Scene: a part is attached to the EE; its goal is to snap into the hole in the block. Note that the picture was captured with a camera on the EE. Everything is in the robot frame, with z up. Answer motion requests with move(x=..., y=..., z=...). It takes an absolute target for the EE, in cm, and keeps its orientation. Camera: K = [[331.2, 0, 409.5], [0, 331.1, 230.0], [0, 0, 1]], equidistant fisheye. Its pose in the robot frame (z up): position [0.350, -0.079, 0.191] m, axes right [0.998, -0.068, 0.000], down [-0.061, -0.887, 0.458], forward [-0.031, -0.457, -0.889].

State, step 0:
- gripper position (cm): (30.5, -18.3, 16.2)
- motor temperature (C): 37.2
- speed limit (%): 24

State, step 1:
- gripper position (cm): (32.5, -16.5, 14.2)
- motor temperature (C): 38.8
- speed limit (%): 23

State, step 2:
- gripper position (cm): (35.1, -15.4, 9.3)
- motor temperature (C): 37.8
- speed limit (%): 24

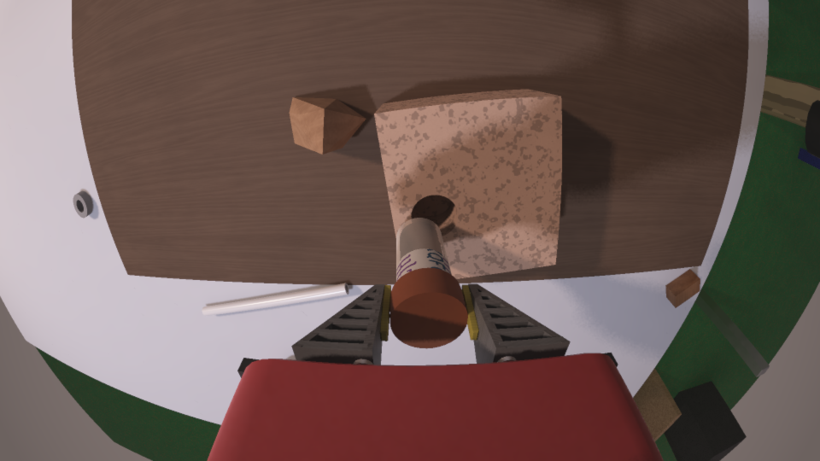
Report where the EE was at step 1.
(32.5, -16.5, 14.2)

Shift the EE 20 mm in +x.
move(x=37.1, y=-15.4, z=9.3)

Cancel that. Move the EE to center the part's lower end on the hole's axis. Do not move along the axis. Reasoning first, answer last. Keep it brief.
Now at (35.1, -15.4, 9.3)
Move by (0.8, 0.7, 0.0)
x: 35.1 + 0.8 = 35.9
y: -15.4 + 0.7 = -14.7
z: 9.3 + 0.0 = 9.3
So: move(x=35.9, y=-14.7, z=9.3)
